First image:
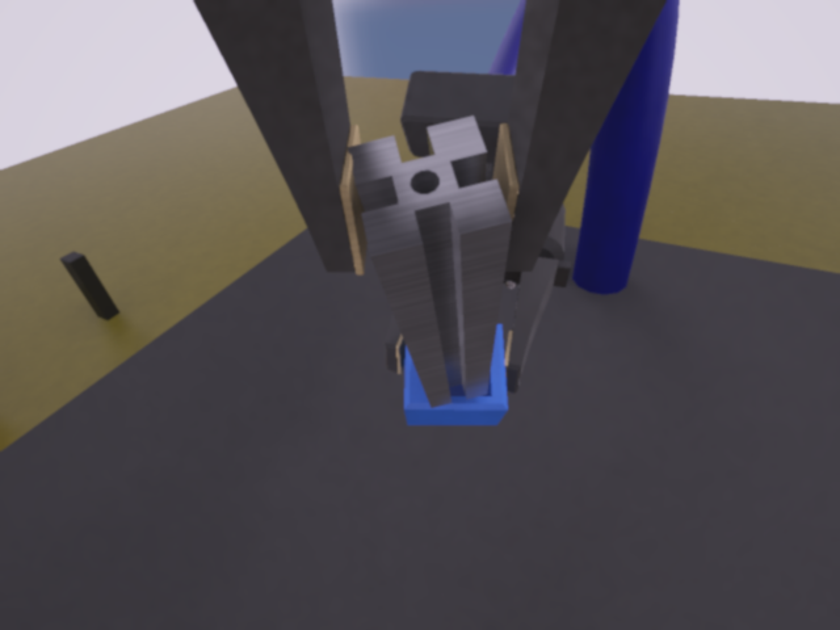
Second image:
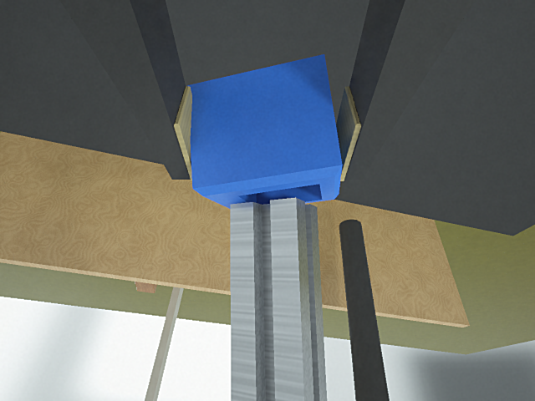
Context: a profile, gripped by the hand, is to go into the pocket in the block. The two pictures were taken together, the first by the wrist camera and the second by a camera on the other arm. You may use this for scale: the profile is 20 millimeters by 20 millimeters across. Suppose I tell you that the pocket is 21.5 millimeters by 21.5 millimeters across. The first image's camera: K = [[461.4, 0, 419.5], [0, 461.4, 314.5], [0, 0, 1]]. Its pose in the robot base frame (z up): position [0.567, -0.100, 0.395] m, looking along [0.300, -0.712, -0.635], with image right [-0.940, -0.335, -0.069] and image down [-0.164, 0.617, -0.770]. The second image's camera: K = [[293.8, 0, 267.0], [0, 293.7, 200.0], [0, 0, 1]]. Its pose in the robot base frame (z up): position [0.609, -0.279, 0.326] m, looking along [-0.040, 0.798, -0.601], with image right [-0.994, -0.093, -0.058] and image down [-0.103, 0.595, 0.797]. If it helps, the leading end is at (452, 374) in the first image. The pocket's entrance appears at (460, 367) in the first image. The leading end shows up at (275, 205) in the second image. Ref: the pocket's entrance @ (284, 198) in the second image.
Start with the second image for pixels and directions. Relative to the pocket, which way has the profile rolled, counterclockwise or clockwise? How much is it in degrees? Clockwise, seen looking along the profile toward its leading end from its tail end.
counterclockwise, 13°

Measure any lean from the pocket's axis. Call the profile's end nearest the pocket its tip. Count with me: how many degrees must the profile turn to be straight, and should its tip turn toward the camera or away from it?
2 degrees, away from the camera.

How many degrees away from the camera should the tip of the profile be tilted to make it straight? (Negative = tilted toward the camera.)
2°

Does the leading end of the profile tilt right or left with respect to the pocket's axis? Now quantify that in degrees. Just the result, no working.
right, 5°

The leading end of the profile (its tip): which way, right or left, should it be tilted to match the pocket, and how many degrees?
Left, 5°

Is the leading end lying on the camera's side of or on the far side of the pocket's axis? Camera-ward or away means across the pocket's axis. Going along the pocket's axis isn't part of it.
far side

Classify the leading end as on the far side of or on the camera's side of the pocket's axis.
far side

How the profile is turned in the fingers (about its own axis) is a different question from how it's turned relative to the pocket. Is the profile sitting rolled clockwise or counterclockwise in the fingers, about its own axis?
counterclockwise
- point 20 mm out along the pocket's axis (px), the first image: (464, 348)
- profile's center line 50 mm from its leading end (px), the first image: (444, 322)
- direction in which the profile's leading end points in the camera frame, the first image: [0.10, 0.38, 0.92]
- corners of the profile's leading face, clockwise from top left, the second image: (230, 204), (296, 197), (317, 206), (261, 211)
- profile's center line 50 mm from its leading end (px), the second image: (281, 384)
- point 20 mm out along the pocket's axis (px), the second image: (292, 267)
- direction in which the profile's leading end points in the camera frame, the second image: [-0.02, -0.99, 0.17]
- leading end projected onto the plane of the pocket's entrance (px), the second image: (275, 201)
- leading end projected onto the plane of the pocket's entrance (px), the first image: (451, 375)

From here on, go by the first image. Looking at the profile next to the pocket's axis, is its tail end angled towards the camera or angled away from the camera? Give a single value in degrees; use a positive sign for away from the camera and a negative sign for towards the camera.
-2

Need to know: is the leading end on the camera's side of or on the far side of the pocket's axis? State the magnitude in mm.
camera's side, 4 mm

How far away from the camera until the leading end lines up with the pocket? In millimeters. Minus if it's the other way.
4
